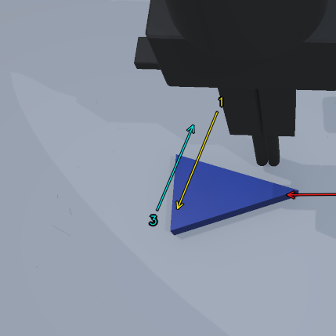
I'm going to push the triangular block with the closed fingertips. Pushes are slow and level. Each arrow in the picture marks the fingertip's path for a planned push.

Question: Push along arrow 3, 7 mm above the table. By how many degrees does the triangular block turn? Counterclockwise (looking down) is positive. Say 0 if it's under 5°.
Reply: -15
